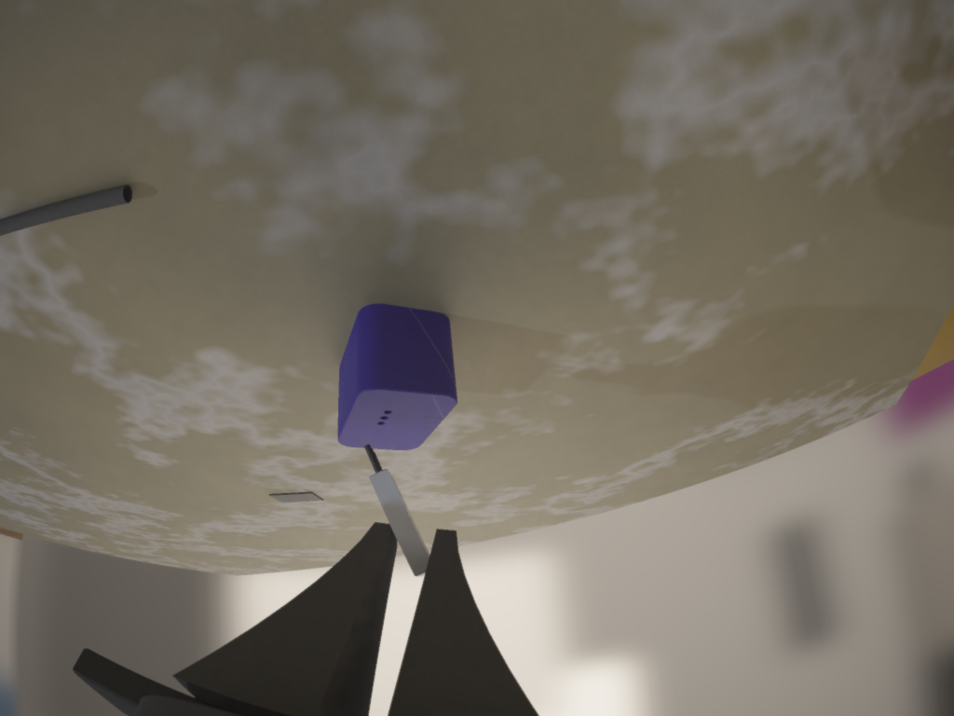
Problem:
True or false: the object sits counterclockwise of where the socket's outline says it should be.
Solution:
True.
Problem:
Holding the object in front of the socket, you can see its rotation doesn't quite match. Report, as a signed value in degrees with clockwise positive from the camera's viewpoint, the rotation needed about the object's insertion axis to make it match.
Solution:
+23 degrees
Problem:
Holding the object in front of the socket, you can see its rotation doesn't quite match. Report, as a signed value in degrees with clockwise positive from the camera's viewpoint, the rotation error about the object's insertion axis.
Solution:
-23 degrees
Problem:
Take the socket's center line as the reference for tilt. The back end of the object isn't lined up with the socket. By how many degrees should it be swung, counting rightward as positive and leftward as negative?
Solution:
-21°
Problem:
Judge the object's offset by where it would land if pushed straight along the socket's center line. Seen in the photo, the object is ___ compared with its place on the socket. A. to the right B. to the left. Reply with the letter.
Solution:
B
